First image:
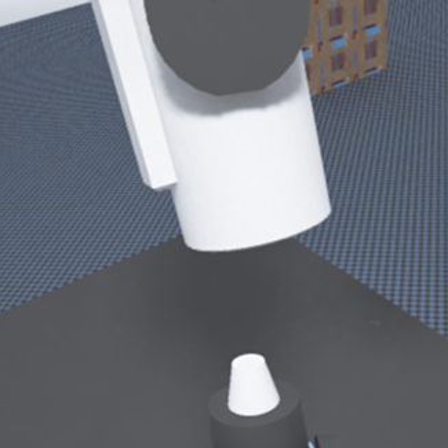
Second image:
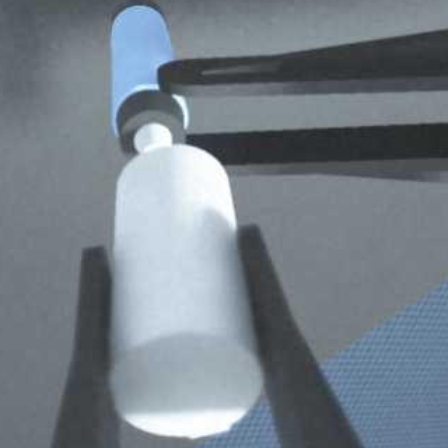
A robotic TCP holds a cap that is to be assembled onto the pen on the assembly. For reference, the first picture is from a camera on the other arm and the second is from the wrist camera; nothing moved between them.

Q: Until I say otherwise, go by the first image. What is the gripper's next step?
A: Swing the cap's back end 6 degrees to the right and 2 degrees nearer to the camera, pivoting on its leading end. Shift the cap 3 mm to the left and 2 mm further from the camera. Then slide it straight on.
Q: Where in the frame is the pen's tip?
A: [248, 362]
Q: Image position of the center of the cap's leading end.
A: [257, 226]
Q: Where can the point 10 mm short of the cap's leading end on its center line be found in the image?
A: [236, 134]
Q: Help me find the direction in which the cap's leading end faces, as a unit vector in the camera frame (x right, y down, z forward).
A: [0.22, 0.89, 0.41]
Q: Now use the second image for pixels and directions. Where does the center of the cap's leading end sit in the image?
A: [172, 190]
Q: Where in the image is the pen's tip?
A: [154, 155]
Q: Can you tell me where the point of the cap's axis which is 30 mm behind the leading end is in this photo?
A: [183, 348]
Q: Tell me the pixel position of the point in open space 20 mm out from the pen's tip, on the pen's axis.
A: [162, 218]
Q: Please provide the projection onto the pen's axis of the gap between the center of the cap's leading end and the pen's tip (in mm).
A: 18 mm
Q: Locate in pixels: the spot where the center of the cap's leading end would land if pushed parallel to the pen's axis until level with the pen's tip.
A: [164, 138]
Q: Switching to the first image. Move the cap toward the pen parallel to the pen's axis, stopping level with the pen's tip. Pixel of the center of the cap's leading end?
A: [275, 364]
